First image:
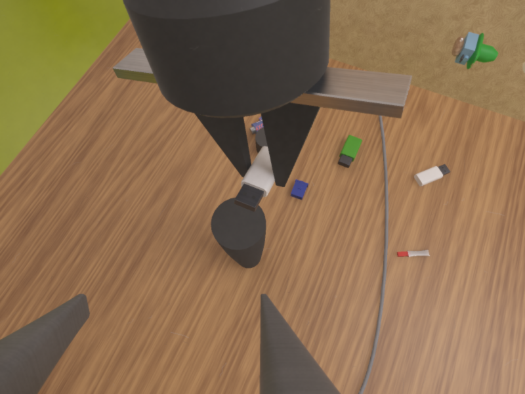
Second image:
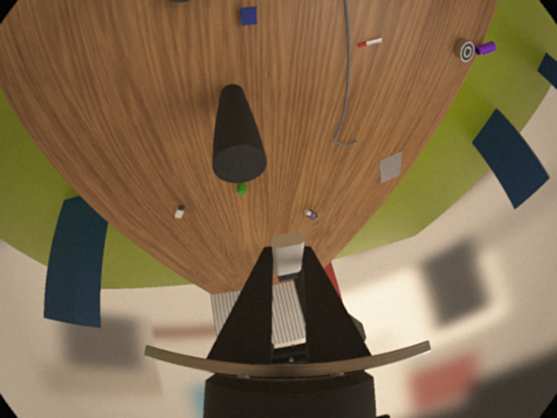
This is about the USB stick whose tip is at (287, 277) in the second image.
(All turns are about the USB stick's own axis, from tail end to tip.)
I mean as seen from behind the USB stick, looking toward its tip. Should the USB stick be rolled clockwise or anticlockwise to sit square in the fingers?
Clockwise
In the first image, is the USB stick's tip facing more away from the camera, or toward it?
Toward
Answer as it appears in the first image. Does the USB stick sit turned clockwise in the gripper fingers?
Yes
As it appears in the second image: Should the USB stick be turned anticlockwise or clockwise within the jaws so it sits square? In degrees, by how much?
12 degrees clockwise
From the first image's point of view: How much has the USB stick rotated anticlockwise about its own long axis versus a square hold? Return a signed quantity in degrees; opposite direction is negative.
-12
